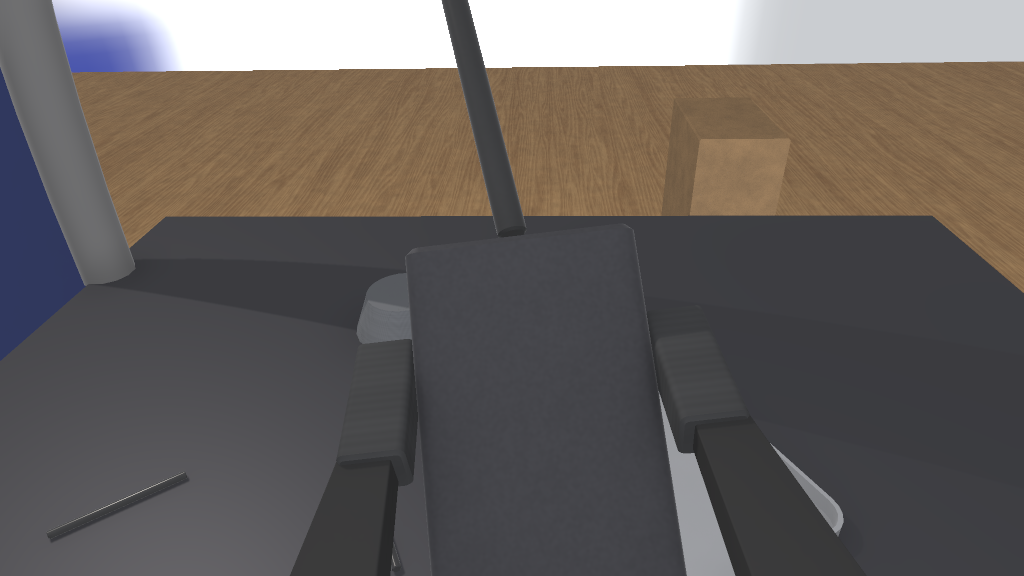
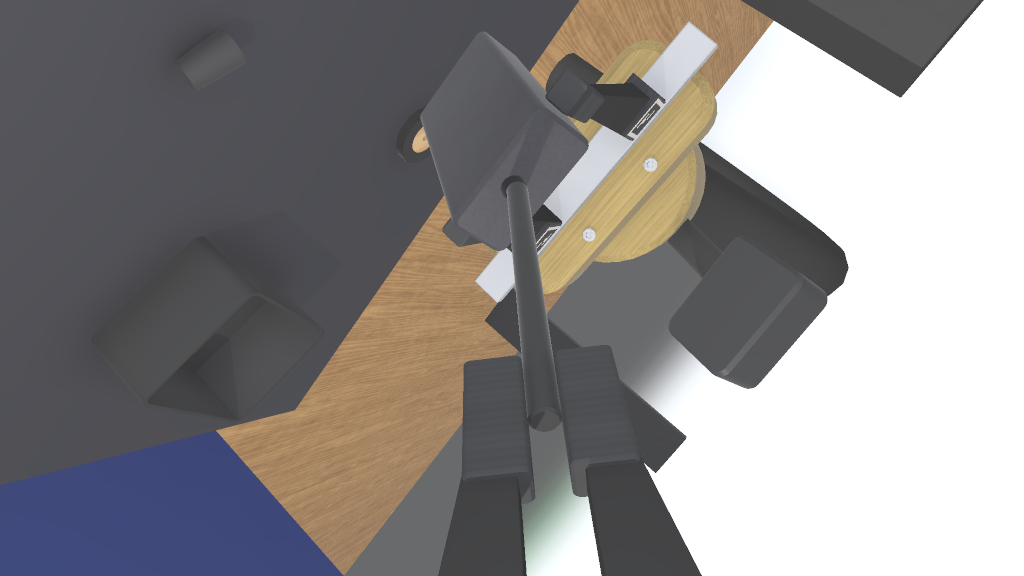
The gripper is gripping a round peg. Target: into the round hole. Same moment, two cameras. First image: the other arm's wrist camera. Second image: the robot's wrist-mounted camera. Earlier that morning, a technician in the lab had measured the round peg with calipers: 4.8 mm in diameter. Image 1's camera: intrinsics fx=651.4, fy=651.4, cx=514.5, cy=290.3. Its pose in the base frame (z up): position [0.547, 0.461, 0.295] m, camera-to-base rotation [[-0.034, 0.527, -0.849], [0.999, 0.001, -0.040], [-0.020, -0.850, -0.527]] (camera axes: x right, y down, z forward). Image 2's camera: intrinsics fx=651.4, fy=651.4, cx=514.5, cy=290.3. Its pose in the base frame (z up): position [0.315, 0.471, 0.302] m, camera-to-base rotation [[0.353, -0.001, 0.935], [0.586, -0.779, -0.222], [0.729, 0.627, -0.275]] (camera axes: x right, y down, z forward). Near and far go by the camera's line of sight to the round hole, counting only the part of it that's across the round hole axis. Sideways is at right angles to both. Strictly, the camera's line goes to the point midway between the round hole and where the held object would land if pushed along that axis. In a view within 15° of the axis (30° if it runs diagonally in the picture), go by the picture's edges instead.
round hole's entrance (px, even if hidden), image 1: (511, 250)
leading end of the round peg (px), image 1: (512, 235)
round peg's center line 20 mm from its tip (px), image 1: (486, 130)
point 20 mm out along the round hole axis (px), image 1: (497, 134)
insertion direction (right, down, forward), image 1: [0.11, 0.97, -0.19]
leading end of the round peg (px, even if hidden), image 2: (517, 190)
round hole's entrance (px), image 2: (513, 187)
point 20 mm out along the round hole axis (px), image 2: (535, 229)
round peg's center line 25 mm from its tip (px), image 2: (524, 247)
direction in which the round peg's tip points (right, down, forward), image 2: [-0.05, -0.57, 0.82]
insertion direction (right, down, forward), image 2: [-0.22, -0.55, 0.80]
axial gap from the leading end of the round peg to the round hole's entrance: 3 mm
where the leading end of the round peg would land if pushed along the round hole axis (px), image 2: (514, 185)
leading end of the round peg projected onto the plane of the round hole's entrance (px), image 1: (514, 250)

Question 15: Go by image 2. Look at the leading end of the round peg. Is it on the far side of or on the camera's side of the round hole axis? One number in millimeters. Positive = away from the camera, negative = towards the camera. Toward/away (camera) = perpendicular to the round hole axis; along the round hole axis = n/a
0

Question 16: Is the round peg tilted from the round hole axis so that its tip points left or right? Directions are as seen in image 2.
right

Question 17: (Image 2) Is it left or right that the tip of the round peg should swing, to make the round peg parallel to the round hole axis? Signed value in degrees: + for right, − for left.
-9

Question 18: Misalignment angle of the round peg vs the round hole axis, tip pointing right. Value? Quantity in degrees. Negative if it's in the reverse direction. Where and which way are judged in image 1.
7

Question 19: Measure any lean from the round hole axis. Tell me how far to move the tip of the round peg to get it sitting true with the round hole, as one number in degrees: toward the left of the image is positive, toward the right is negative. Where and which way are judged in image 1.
7°
